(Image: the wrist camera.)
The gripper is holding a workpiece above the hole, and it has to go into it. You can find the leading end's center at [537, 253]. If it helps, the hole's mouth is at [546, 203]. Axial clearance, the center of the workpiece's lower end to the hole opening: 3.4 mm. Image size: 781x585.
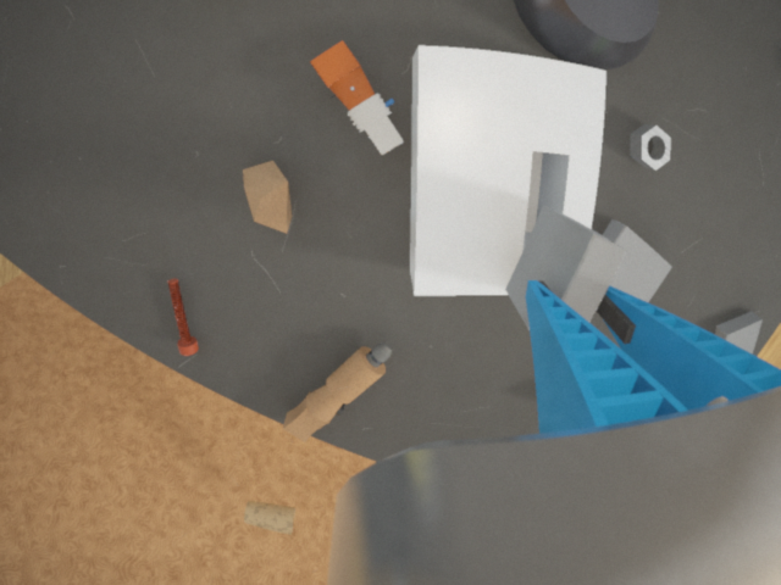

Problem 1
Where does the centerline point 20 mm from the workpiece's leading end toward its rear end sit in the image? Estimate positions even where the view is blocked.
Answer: [555, 270]
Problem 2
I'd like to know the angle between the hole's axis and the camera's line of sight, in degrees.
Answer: 27
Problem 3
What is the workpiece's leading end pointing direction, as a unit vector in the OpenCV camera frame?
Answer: [0.04, -0.39, 0.92]
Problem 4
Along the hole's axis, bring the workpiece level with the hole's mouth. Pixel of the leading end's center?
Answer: [534, 250]
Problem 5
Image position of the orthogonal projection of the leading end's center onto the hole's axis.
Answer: [550, 205]
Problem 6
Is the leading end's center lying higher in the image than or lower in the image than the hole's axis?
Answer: Lower
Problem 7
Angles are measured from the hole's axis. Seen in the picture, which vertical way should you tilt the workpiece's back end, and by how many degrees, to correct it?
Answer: Down, 3°
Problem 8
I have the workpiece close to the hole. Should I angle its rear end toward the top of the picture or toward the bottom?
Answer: Bottom
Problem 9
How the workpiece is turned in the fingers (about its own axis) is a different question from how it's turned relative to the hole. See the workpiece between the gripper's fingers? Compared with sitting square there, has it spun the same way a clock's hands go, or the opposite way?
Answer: It has spun the same way as a clock's hands, by 19°.
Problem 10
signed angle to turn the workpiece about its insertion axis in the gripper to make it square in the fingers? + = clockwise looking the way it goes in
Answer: -19°
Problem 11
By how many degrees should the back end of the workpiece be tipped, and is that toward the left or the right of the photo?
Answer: 4°, toward the right.
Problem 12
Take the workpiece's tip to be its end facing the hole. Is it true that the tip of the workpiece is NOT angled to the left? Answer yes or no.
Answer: yes
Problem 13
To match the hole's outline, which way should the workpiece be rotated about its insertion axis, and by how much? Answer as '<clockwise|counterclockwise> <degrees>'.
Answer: counterclockwise 19
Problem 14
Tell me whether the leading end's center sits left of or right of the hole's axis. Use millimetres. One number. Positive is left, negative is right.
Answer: 2.5
